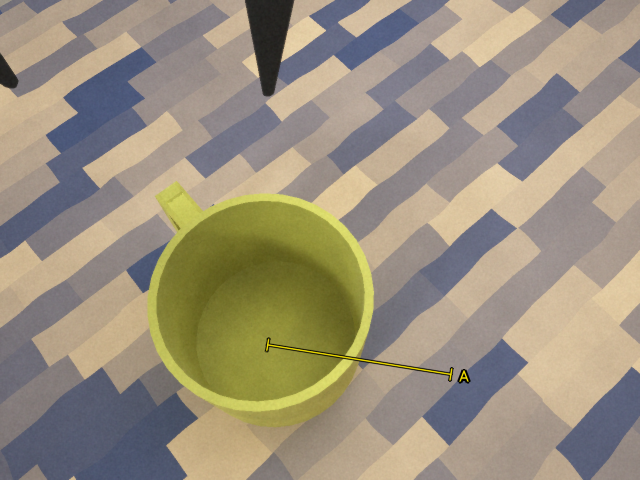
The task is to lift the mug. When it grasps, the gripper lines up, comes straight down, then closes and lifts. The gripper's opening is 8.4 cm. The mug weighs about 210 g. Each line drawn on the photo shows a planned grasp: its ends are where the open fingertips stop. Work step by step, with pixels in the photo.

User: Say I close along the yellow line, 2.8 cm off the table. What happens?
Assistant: Open fingertips: [267, 344] and [450, 374]
Way in: clear.
The fingers overlap it by 4.8 cm from their tips.
Width at the pads: 0.4 cm
Once gripped, the pads press on it head-on.
Weight: about 210 g
Center of mass: [263, 313], 4.7 cm horizontally from the middle of where it's gripped
The pads can hold that.
Answer: It's held firmly, and lifts cleanly.
